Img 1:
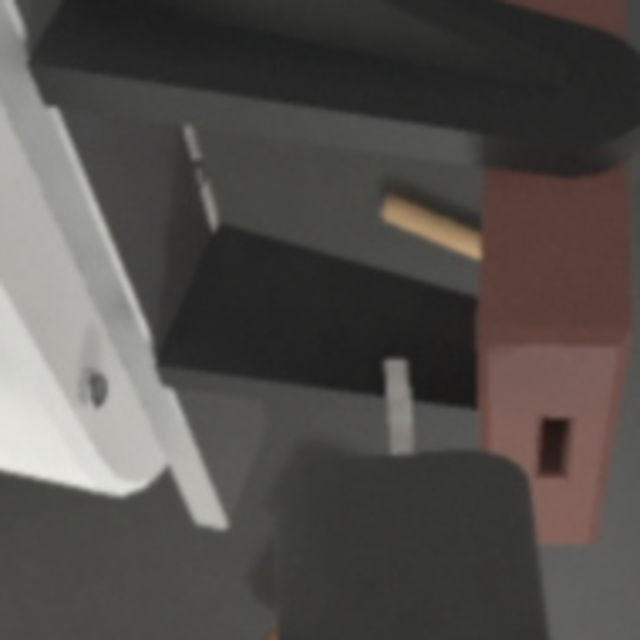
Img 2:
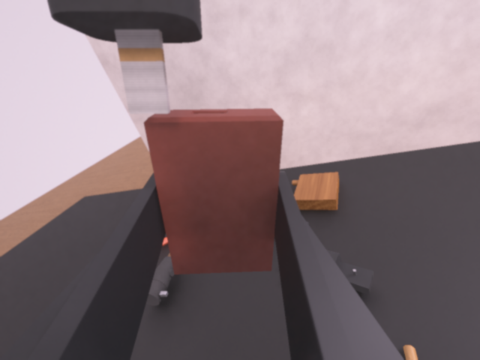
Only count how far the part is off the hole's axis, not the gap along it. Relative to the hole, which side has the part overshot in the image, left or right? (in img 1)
Left

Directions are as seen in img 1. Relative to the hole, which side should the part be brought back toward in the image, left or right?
Right

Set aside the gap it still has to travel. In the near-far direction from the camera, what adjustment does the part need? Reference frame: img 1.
Move it farther from the camera.

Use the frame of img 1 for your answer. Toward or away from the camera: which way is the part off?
Toward the camera

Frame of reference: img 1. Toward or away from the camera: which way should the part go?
Away from the camera

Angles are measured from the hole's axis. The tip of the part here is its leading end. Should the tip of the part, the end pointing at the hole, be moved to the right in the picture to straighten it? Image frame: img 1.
Yes
